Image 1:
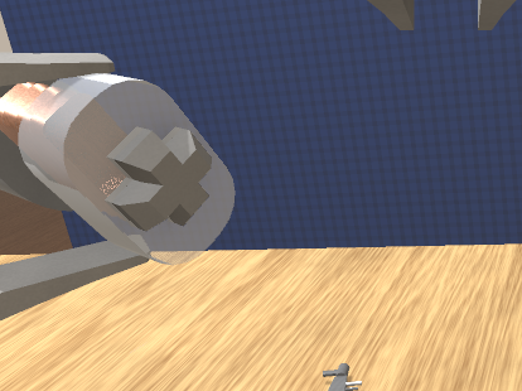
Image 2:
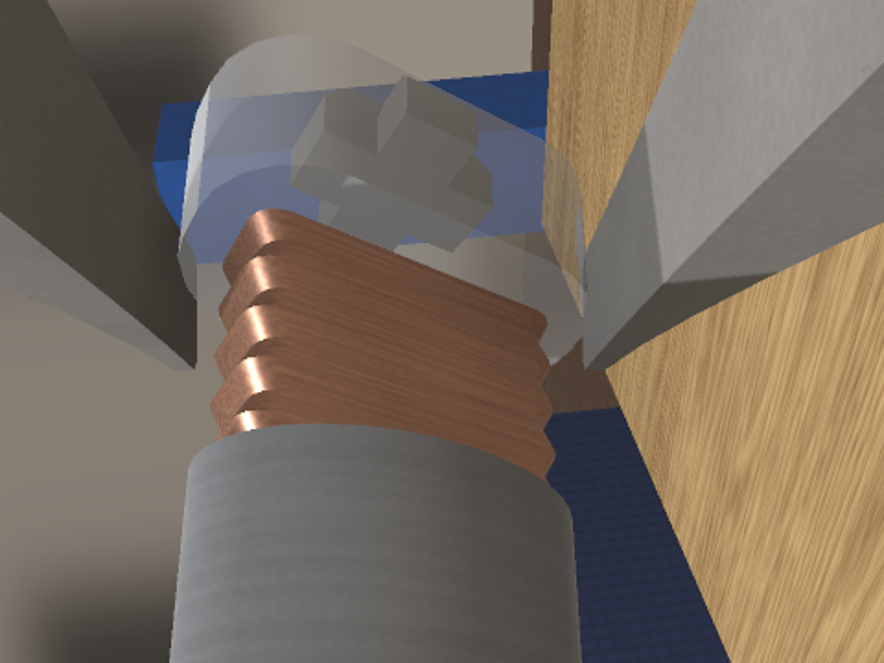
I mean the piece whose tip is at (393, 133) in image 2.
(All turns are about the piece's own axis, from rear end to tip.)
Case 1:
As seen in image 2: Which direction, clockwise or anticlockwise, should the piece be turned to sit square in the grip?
anticlockwise
